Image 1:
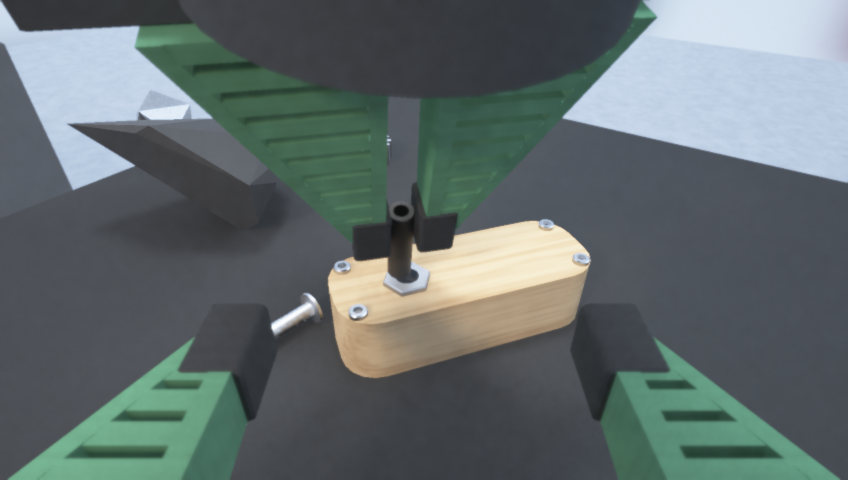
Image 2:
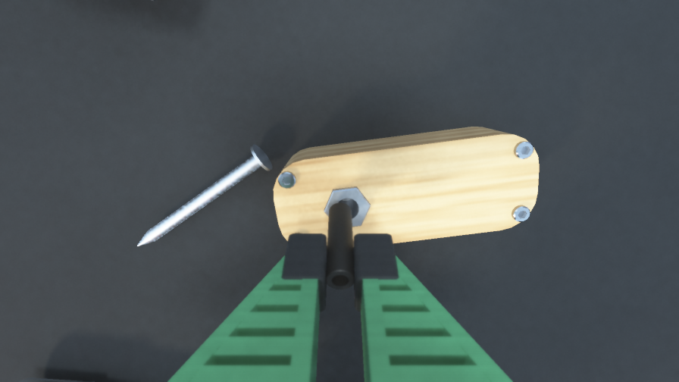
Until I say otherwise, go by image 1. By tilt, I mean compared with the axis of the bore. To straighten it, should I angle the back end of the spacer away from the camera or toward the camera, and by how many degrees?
Away from the camera, 17.2 degrees

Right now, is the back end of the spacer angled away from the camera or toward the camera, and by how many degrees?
Toward the camera, 17.2 degrees

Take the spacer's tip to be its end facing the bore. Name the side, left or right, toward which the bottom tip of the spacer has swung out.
left

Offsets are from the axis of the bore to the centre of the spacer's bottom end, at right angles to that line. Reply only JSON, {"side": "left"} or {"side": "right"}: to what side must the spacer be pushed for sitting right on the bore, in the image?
{"side": "right"}

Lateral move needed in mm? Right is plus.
2.3 mm
